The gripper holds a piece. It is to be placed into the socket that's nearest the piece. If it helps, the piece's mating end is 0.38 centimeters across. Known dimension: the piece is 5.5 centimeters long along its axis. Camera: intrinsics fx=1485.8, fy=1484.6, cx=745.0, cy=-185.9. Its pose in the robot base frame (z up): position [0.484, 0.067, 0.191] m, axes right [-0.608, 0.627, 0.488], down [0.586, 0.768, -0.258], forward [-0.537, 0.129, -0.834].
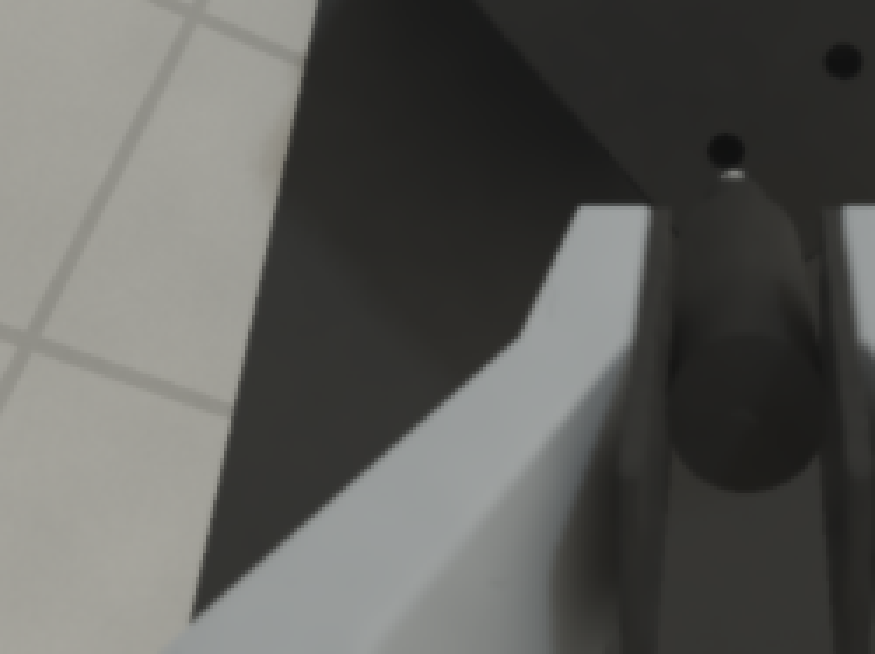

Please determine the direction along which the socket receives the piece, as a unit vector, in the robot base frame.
[-0.63, 0.00, -0.78]
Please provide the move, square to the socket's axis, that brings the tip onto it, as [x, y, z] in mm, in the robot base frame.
[0.1, -1.5, -0.1]
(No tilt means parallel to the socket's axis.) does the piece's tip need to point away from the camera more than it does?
no
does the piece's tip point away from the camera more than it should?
yes
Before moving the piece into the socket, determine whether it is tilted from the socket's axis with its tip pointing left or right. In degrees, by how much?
1.2 degrees left
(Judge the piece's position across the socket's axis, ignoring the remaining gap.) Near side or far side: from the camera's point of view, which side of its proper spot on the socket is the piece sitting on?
Far side
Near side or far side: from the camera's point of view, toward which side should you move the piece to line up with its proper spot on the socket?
Near side
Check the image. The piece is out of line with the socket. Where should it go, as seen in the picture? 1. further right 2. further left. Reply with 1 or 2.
2
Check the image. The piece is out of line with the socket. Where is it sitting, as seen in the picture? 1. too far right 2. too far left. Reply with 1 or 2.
1
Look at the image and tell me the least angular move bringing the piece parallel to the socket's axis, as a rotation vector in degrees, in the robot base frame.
[-3, 5, 3]
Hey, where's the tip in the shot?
(734, 188)
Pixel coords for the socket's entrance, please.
(726, 151)
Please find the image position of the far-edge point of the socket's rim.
(725, 169)
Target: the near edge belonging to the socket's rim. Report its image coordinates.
(726, 133)
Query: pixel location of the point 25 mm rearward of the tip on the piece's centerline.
(739, 268)
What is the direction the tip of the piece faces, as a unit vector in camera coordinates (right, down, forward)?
[-0.02, -0.05, 1.00]
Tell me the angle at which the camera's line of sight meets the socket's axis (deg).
22.3
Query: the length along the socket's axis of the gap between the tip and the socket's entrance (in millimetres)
8
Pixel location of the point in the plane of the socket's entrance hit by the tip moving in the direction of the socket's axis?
(735, 160)
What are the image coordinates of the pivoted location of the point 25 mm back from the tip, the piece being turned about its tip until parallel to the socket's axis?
(732, 299)
